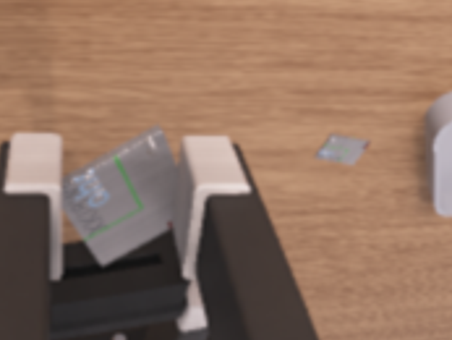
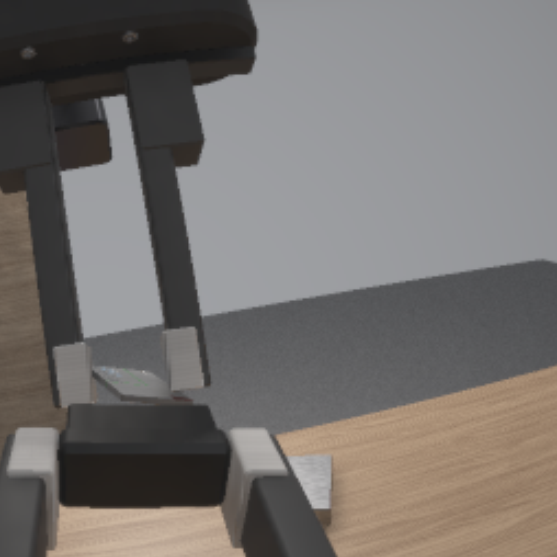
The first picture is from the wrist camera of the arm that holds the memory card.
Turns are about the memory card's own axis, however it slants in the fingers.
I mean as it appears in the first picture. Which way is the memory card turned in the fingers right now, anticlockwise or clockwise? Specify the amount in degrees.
Anticlockwise, 22°
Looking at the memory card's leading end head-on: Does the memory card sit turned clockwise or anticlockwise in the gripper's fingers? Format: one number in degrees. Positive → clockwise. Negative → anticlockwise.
22
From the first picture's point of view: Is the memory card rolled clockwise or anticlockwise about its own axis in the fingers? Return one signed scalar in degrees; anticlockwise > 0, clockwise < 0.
22
